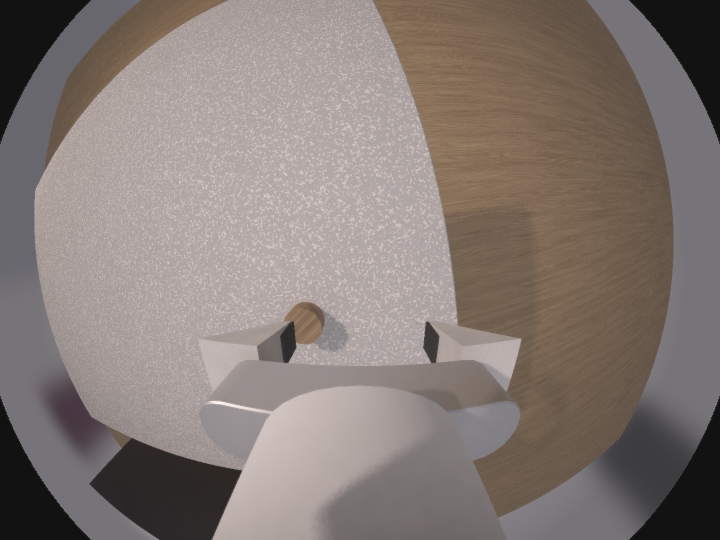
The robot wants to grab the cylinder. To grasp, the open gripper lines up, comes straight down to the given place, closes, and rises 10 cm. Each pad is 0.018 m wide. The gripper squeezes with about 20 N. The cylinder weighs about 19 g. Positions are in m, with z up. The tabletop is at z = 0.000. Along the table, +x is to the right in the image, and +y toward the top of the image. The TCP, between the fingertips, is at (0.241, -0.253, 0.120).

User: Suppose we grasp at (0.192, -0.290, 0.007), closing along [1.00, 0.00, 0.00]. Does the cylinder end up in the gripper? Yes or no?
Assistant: Yes
